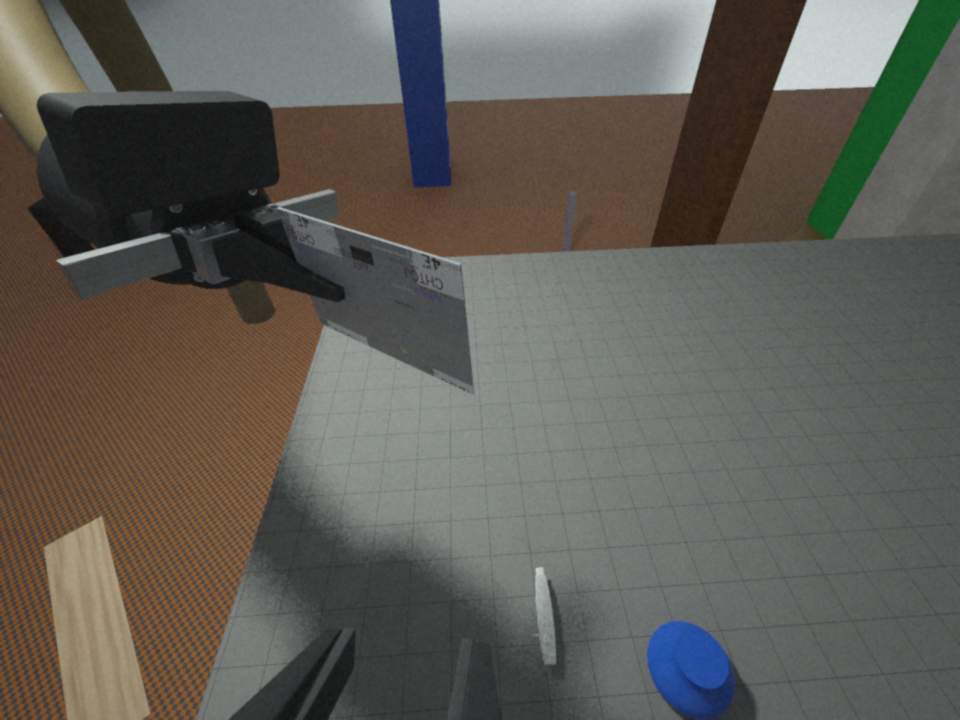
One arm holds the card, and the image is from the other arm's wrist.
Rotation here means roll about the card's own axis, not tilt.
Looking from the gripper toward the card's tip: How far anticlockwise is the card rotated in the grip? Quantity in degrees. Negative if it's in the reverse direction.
-8
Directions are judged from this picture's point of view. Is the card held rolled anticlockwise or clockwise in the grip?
Anticlockwise
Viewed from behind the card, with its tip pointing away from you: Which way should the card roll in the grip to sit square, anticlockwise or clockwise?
Anticlockwise
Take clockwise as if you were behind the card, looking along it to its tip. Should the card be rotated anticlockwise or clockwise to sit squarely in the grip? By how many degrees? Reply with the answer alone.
8° anticlockwise
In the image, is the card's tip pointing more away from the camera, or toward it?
Toward
